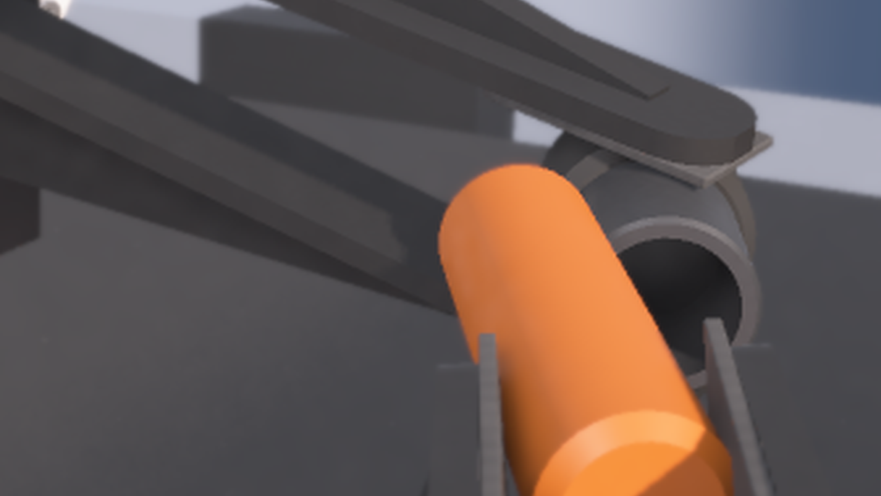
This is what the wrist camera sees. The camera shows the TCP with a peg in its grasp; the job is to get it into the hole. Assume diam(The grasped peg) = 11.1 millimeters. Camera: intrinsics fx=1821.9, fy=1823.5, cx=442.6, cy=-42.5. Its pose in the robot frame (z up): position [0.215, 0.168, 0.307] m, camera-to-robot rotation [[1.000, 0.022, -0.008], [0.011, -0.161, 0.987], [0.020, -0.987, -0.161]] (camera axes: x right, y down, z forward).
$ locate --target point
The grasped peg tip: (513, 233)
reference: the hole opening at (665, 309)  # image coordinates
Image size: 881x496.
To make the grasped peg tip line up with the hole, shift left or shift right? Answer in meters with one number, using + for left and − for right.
-0.0099
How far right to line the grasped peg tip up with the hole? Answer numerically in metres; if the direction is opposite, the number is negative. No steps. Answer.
0.0099
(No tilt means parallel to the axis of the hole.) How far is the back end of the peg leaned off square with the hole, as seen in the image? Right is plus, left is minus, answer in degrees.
8°
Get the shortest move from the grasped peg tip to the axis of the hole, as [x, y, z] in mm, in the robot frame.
[11.4, 0.6, -6.9]
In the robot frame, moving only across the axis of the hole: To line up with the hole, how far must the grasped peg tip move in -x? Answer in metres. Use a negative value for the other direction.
-0.0114
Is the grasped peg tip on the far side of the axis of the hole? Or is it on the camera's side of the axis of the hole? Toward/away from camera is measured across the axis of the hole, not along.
Camera's side
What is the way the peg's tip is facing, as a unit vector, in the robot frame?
[-0.14, 0.99, 0.07]
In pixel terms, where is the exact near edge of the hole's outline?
(654, 238)
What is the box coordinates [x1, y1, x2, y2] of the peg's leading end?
[452, 174, 574, 291]
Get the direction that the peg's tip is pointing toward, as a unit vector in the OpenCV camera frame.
[-0.13, -0.23, 0.96]
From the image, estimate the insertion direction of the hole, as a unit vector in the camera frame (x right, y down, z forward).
[0.01, -0.24, 0.97]
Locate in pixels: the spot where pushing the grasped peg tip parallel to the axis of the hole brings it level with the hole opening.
(513, 218)
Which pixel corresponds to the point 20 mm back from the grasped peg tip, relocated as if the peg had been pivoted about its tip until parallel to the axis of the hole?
(522, 362)
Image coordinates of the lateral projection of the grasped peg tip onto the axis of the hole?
(669, 326)
